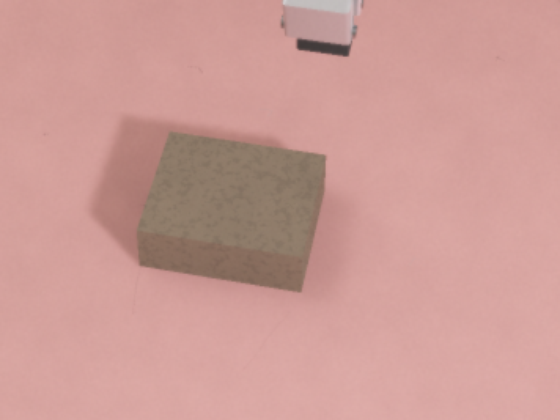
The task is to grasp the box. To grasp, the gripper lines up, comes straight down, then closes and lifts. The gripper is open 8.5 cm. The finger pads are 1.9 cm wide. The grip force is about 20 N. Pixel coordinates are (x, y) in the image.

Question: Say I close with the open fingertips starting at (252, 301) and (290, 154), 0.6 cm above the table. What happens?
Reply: It's held firmly, and lifts cleanly.
